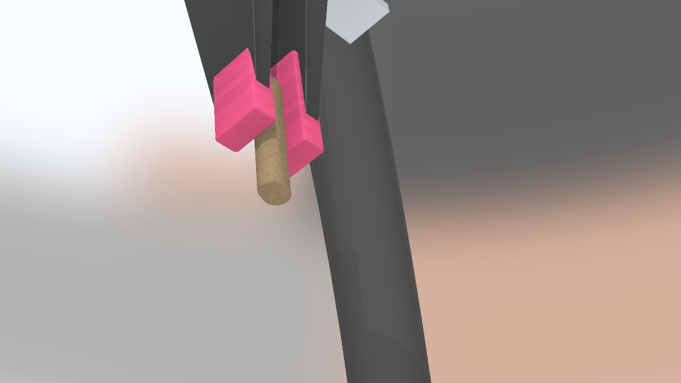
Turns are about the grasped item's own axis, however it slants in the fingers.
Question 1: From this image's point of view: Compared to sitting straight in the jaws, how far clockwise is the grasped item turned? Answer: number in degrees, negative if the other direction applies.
18
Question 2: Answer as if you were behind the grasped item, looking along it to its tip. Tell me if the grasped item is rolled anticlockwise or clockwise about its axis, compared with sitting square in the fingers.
Anticlockwise
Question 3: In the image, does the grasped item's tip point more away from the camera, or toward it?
Toward
